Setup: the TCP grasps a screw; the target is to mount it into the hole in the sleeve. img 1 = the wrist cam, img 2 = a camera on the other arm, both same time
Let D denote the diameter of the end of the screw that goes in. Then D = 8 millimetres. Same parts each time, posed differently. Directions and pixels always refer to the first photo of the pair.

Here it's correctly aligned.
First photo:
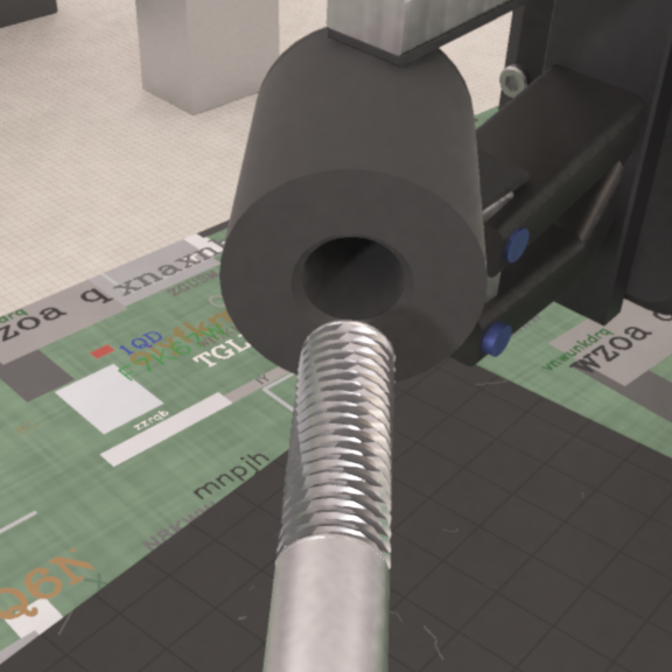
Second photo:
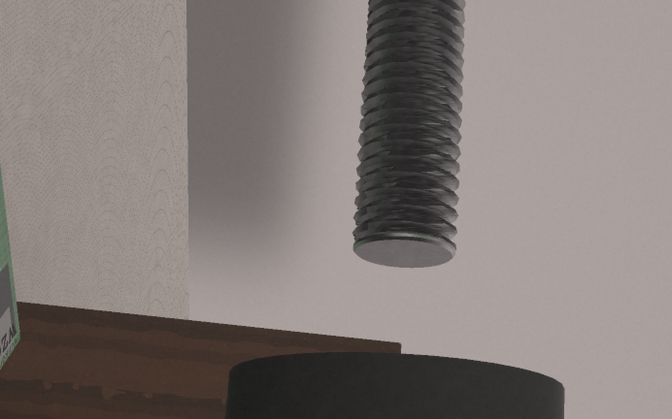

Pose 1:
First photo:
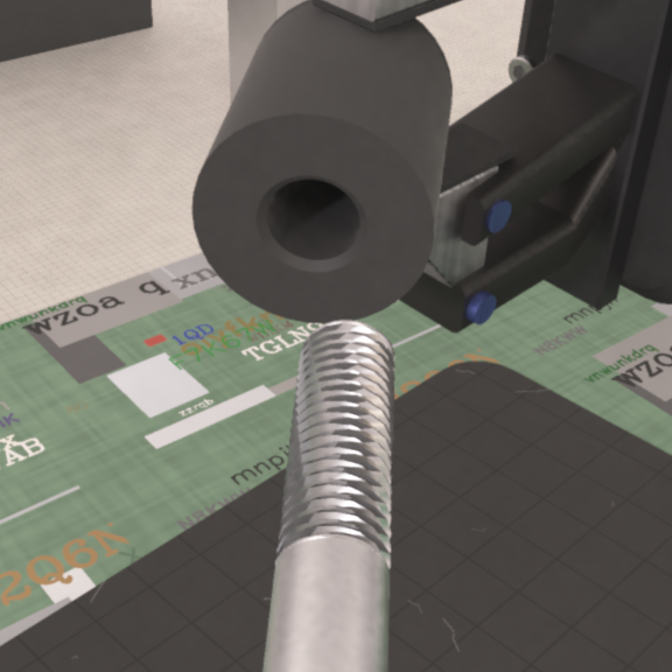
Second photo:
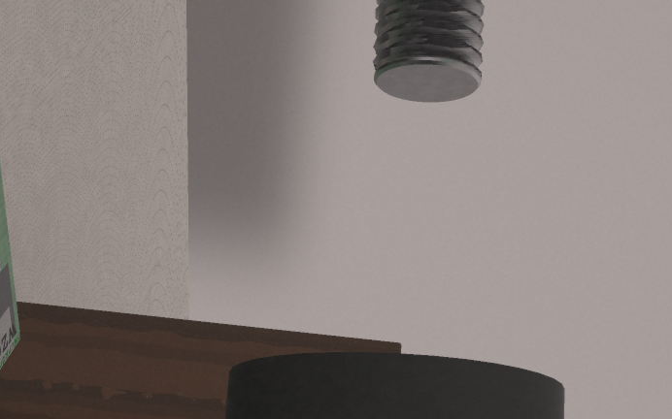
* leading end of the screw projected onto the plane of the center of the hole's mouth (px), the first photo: (375, 223)

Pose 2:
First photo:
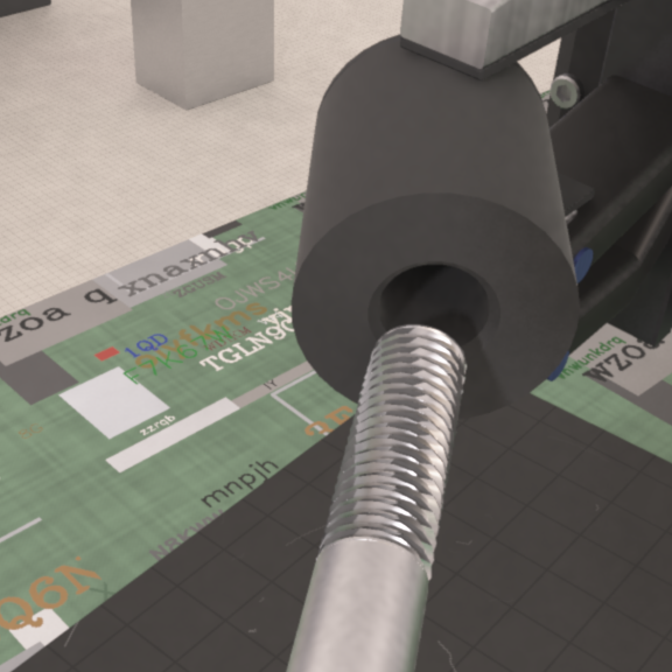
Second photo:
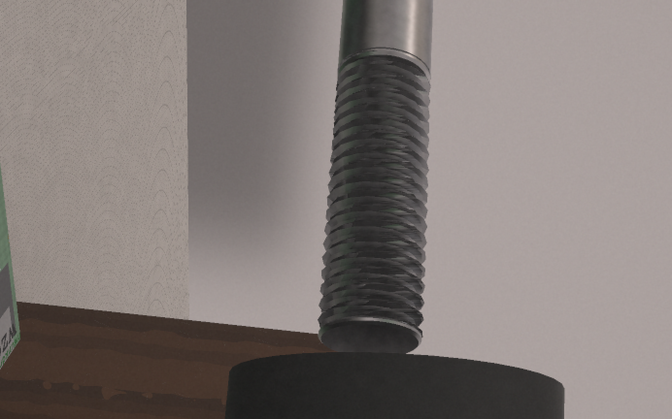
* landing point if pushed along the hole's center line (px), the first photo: (419, 335)

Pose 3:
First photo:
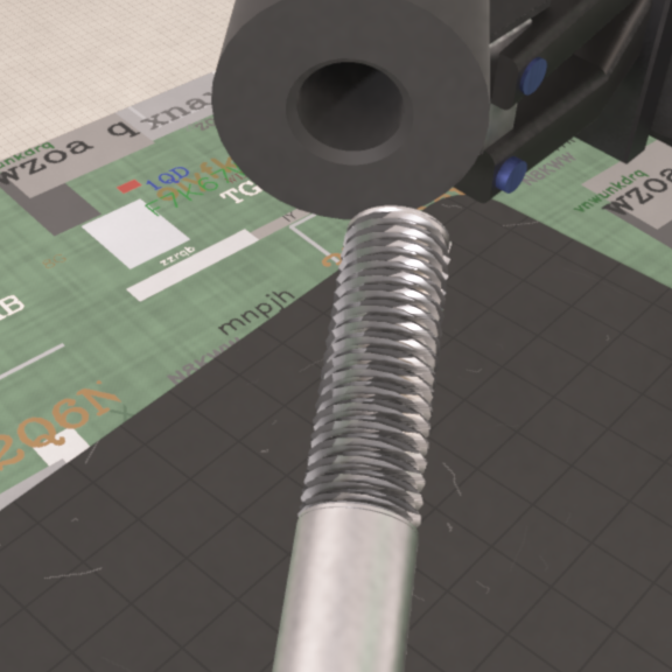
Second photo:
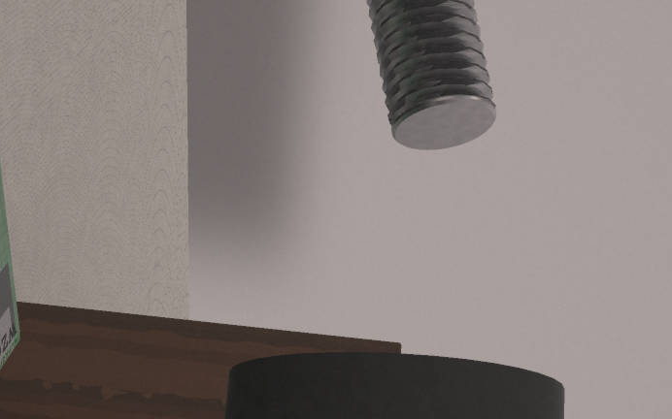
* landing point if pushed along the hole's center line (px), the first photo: (409, 94)

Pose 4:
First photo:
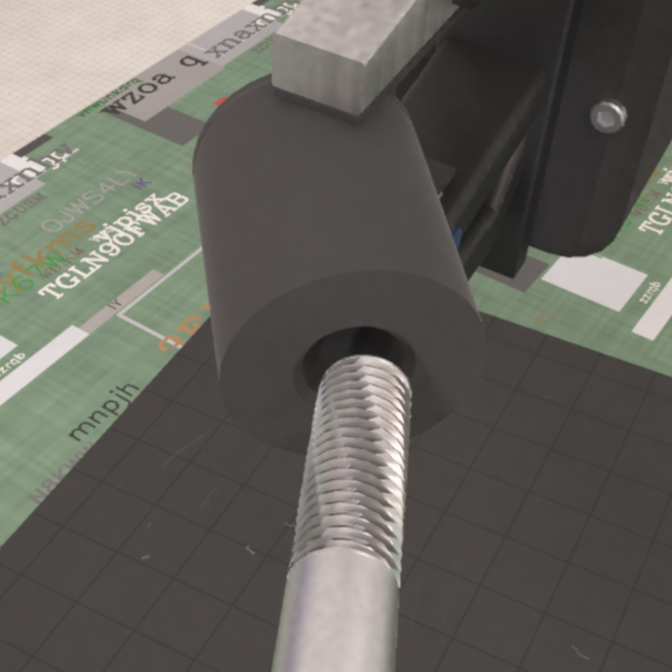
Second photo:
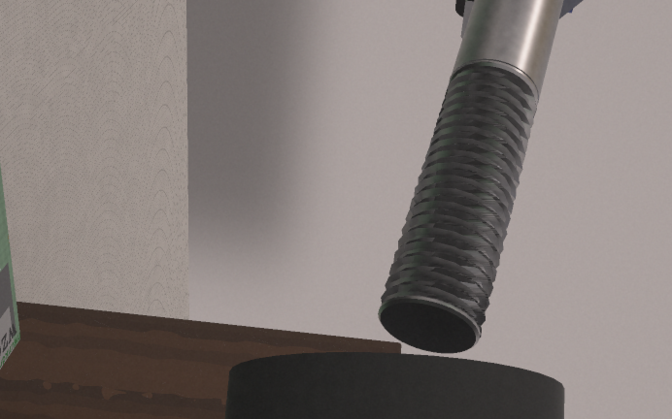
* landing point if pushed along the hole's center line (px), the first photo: (356, 354)

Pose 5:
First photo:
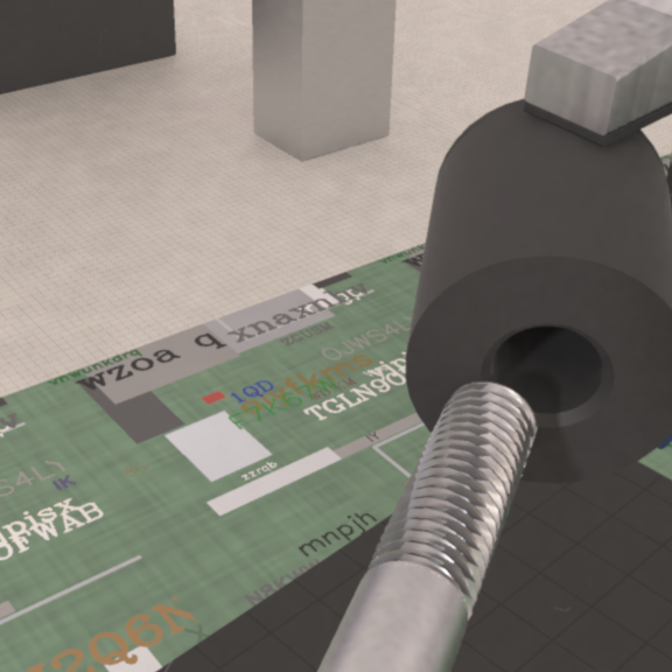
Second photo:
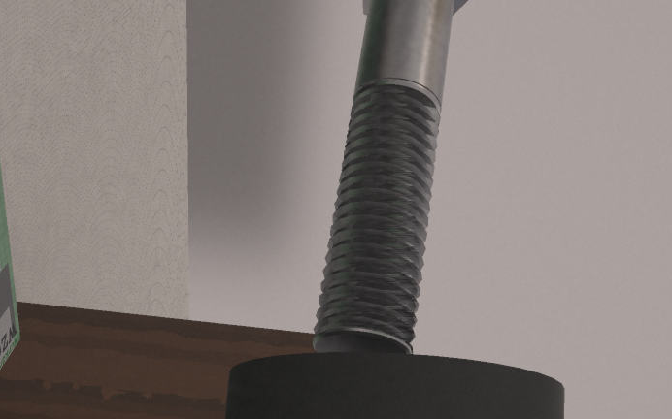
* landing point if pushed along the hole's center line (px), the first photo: (492, 396)
